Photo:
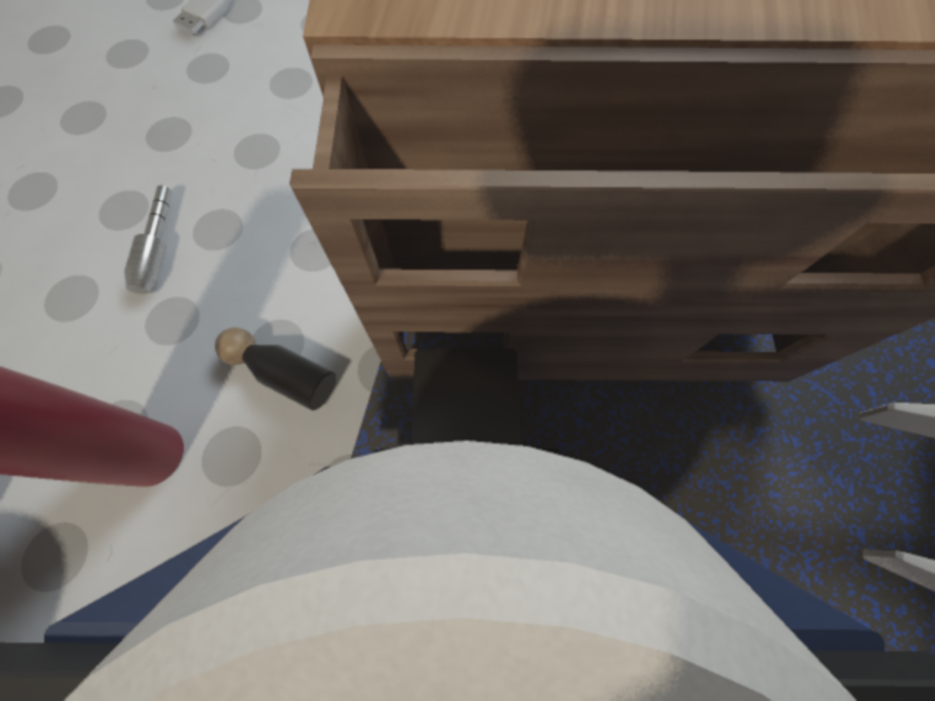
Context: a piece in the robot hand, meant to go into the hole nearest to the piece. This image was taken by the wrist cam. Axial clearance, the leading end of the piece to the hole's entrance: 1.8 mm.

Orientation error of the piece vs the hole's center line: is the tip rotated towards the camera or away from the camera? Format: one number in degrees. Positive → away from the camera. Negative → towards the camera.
-2.7

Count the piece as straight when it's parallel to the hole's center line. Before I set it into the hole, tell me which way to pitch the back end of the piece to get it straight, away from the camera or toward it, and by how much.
Toward the camera by 2.7°

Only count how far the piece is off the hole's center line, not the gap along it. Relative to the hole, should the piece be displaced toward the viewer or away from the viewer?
Toward the viewer

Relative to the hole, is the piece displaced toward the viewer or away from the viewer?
Away from the viewer

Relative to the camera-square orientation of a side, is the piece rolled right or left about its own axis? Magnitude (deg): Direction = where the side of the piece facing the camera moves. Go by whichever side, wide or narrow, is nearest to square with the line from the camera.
0.0°

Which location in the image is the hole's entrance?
(452, 347)

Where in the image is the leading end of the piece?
(465, 358)

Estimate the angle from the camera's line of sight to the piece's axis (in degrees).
73.2

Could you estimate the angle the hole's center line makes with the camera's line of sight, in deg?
69.2

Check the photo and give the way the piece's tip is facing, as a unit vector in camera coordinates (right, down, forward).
[-0.01, -0.95, 0.30]

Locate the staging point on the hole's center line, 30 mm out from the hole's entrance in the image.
(450, 441)

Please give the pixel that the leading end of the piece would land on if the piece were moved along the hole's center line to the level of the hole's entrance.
(465, 353)
